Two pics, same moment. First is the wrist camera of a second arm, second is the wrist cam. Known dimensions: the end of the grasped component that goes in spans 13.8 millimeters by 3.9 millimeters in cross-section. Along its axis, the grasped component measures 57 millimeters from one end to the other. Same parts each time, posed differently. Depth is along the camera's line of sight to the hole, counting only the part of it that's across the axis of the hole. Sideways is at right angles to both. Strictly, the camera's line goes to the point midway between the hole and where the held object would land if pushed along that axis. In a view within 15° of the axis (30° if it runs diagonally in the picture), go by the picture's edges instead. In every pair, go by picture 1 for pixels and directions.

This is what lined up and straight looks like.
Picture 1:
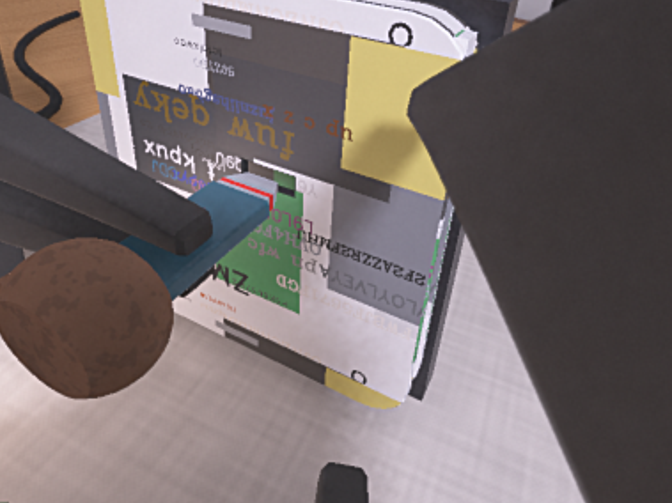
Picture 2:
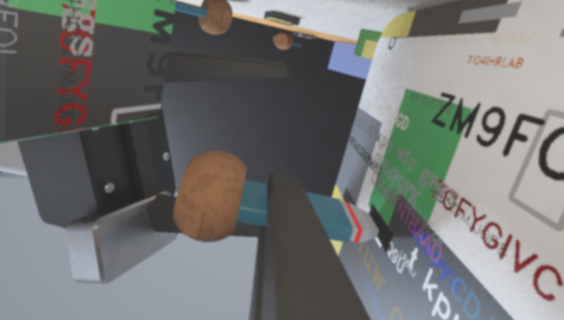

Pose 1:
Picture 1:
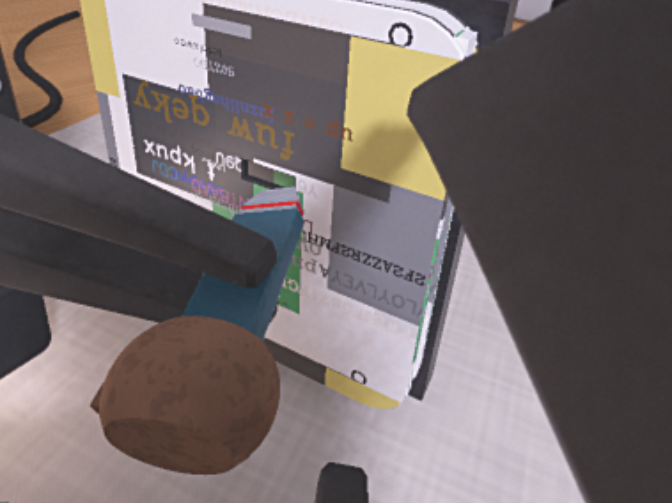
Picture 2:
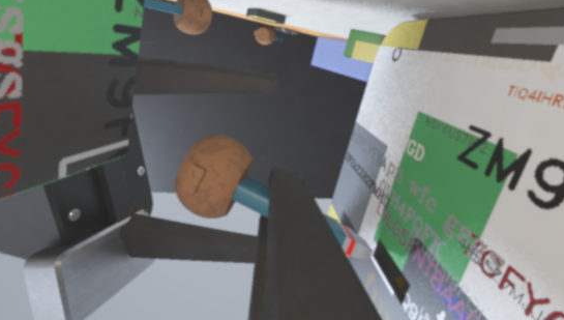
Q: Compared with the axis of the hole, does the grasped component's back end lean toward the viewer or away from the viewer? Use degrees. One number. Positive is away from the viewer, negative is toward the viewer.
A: -4.0
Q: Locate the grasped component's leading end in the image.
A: [280, 192]
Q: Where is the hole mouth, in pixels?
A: [267, 177]
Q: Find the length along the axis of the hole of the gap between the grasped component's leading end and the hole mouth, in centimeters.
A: 0.36 cm

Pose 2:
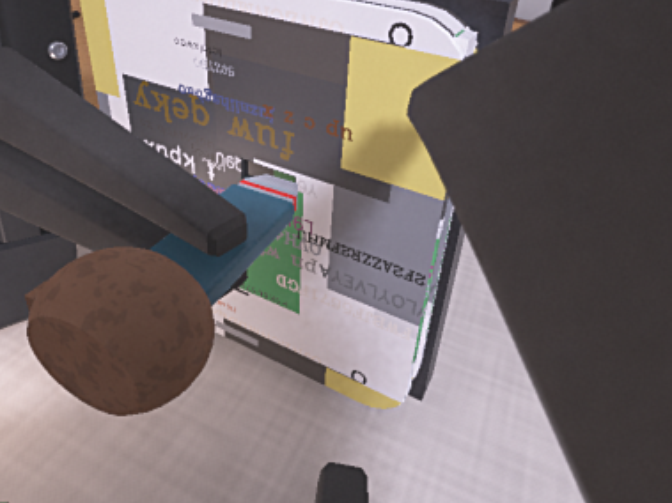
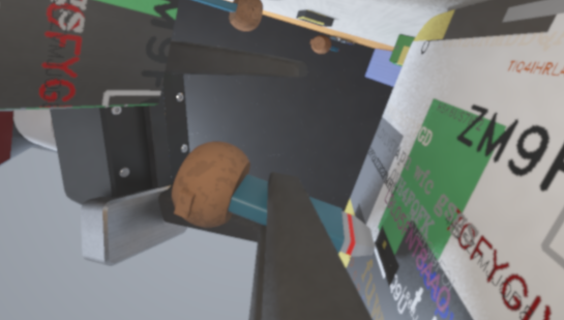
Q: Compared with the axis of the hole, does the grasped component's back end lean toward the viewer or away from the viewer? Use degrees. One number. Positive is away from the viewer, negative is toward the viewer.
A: -2.5
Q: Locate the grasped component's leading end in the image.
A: [282, 183]
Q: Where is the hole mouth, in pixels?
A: [267, 177]
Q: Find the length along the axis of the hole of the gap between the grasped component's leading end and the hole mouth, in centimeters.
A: 0.21 cm

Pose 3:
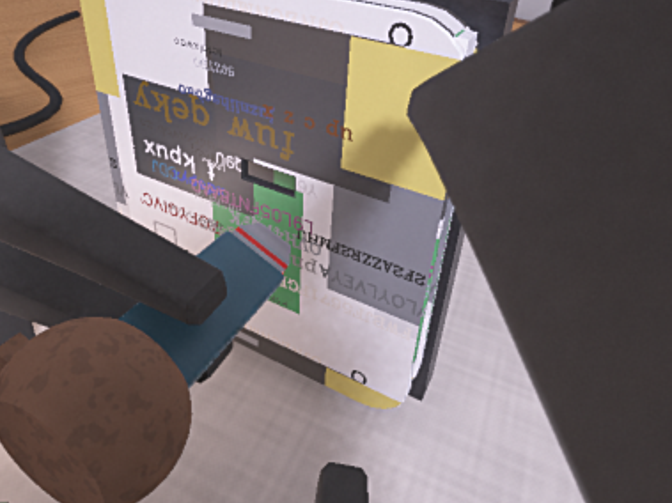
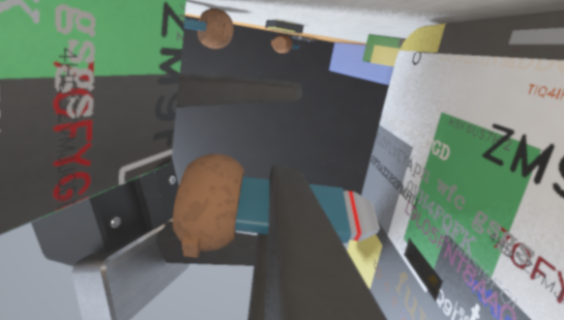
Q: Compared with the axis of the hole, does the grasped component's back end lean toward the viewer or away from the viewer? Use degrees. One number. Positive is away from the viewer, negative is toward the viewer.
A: -3.4
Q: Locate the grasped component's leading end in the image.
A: [274, 237]
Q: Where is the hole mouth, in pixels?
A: [267, 177]
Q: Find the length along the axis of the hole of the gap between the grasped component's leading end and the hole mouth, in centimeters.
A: 1.11 cm
